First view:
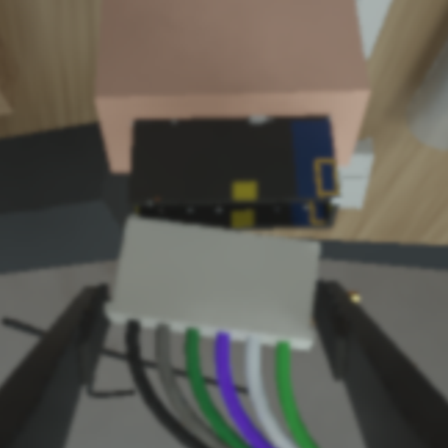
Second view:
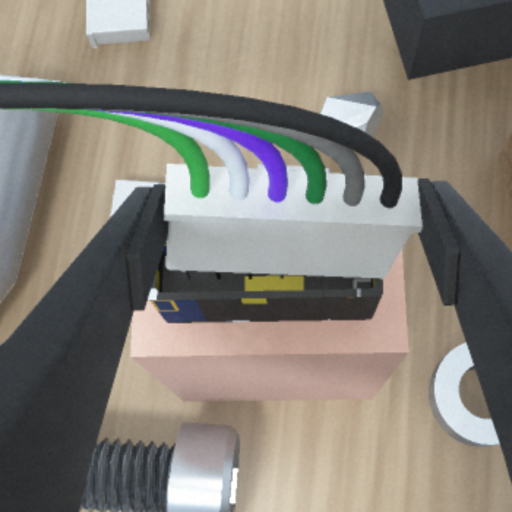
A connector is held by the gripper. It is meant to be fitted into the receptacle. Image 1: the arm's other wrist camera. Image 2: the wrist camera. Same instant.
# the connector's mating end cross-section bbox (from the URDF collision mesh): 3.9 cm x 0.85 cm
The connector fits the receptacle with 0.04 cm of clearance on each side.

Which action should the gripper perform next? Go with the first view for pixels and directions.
Swing the connector's back end 9.9° right and 10.4° to the near side, pivoting on its leading end. Shift the connector 2.4 mm right and 1.1 mm to the near side. Then push it straight in.

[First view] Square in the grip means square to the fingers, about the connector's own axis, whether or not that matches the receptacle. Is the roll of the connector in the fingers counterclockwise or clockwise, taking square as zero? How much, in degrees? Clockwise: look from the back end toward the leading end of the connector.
counterclockwise, 0.9°
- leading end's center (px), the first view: [222, 235]
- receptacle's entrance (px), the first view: [233, 215]
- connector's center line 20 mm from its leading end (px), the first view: [208, 329]
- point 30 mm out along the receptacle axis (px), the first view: [239, 351]
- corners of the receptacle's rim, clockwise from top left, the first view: [135, 205], [334, 201], [327, 225], [140, 229]
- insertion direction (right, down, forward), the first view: [-0.01, -0.90, 0.43]
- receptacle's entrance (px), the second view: [264, 265]
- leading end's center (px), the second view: [277, 253]
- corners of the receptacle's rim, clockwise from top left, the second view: [156, 243], [373, 239], [375, 288], [155, 292]
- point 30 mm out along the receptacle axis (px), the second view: [257, 212]
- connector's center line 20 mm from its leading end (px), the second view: [295, 196]
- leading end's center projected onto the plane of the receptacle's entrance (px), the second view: [277, 259]
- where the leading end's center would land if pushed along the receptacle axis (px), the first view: [222, 219]
